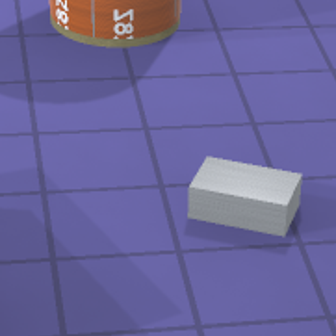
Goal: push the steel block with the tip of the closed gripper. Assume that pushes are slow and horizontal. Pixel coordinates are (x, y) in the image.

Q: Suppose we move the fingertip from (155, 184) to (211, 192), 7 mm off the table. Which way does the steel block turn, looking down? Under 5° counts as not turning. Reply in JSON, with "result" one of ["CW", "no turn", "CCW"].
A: {"result": "no turn"}
